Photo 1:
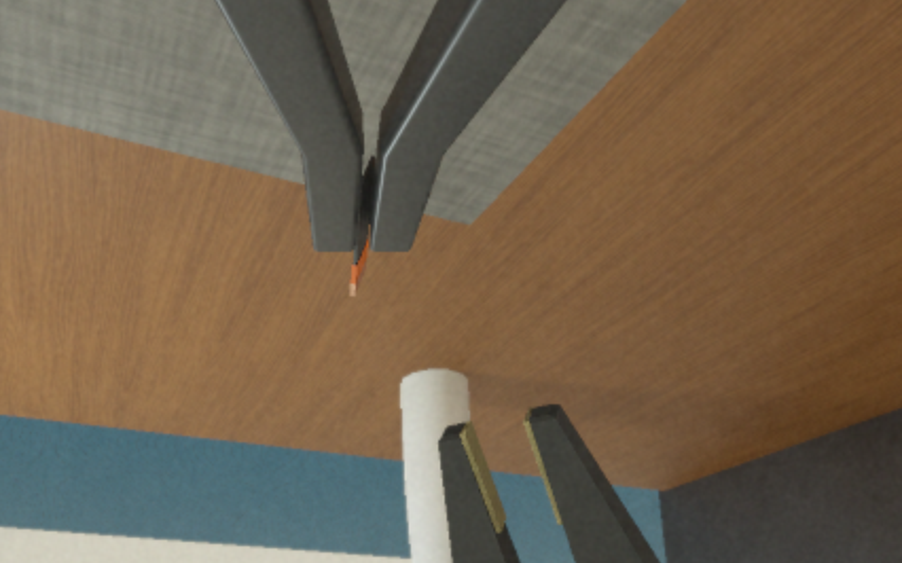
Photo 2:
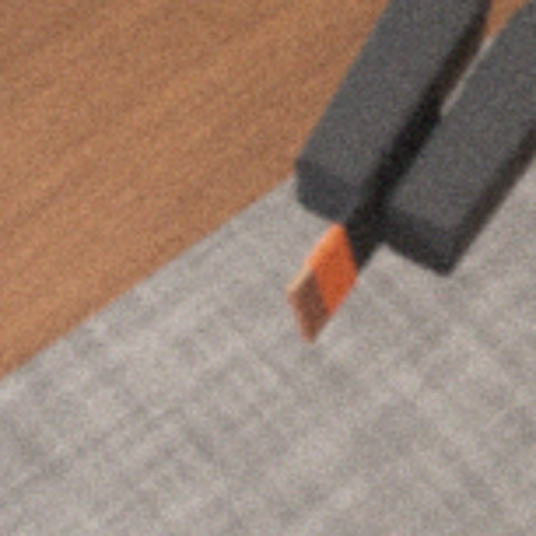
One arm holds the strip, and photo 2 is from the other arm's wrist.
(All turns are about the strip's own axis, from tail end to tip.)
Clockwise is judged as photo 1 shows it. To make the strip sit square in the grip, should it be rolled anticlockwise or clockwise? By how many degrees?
Anticlockwise, 20°

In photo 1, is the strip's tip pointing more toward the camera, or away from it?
Away

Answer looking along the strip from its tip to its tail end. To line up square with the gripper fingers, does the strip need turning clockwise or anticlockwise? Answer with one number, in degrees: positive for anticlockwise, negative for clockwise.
-20

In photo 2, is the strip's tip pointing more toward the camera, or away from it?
Toward
